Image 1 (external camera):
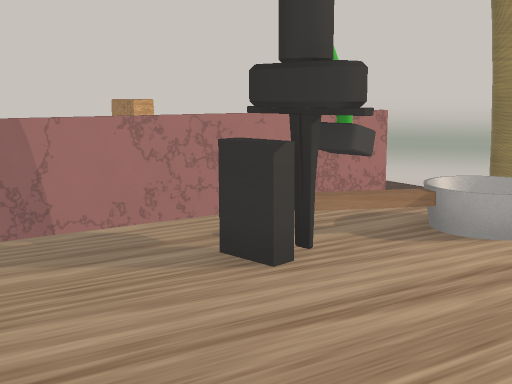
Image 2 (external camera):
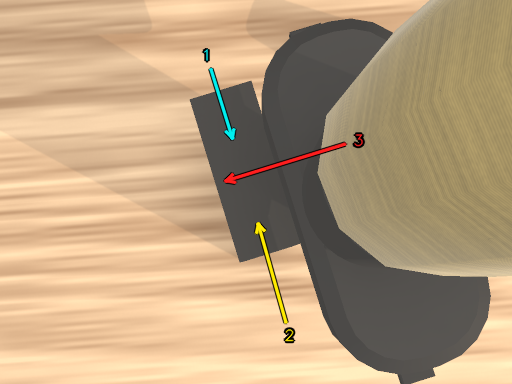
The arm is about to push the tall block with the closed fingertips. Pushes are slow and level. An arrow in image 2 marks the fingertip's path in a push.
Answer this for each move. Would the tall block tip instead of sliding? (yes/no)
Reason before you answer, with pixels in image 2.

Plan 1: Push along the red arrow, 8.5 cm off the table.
Center of mass: (247, 183)
Path: (344, 144) to (226, 180)
The push is 8.5 cm up, and the edge of the base is 1.2 cm past the center of mass.
Tipping takes table friction over about 0.1, and most tables have more.
Answer: yes
